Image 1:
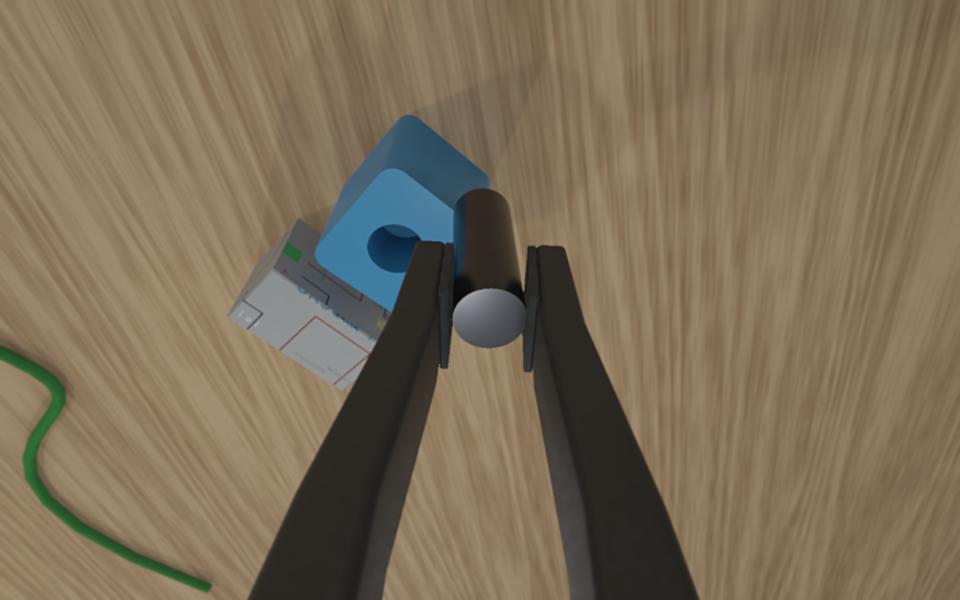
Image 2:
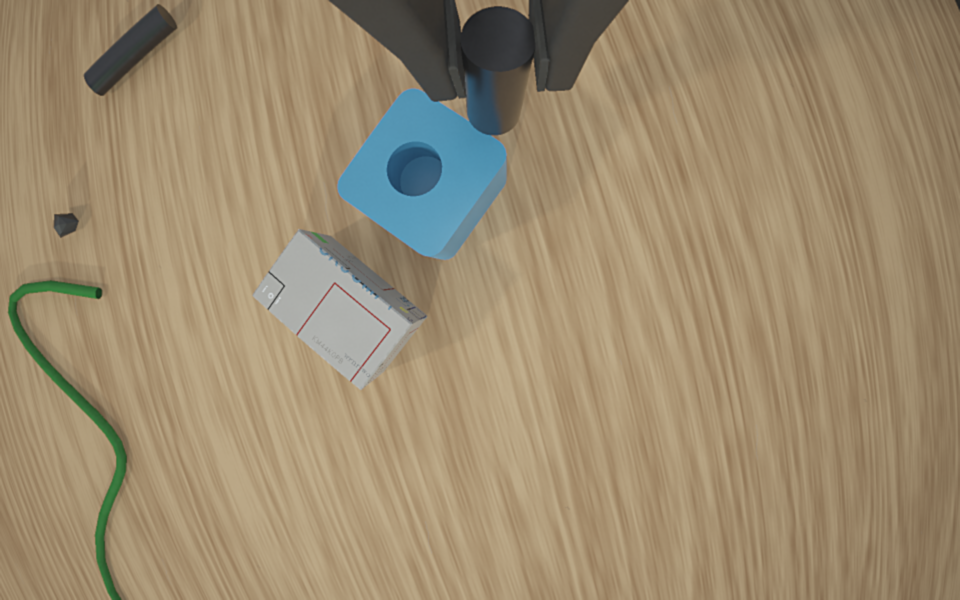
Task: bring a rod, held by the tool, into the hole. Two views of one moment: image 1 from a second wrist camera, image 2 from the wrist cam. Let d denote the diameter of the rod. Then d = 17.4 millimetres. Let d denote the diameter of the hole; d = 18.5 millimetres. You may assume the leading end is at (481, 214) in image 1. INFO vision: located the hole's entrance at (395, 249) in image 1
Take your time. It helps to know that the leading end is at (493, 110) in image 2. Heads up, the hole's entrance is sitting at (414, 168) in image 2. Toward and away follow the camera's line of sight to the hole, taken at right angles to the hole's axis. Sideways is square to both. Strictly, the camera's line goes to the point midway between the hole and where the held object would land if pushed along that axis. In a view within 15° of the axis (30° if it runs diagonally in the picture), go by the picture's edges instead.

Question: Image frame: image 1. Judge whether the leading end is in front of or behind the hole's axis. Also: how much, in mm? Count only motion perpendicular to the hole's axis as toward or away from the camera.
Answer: In front, 19.5 mm

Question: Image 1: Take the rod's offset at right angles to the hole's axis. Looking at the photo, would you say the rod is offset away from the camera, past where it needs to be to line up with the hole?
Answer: No

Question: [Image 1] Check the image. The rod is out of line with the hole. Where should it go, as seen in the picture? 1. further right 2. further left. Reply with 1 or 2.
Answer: 2

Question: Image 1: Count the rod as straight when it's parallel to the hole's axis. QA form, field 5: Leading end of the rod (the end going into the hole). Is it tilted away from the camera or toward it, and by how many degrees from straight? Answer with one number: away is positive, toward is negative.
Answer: 2°

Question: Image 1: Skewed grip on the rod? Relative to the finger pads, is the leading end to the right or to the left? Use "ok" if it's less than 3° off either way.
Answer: Left

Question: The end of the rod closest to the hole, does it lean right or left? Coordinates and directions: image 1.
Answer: It leans left.

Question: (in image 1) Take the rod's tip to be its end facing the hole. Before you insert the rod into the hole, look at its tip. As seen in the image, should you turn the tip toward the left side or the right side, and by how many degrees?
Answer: The right side, 3 degrees
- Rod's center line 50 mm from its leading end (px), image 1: (489, 312)
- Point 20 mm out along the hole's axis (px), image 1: (387, 284)
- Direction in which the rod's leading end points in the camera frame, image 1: [-0.03, -0.57, 0.82]
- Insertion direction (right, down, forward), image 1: [0.01, -0.59, 0.81]
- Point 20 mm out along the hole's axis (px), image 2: (402, 155)
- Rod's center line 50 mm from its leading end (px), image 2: (498, 43)
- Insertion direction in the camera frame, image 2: [0.04, -0.04, 1.00]
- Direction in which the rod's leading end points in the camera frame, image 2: [-0.01, -0.02, 1.00]
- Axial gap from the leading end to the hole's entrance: 4.4 mm
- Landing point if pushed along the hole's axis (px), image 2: (494, 114)
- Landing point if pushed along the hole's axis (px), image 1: (482, 207)
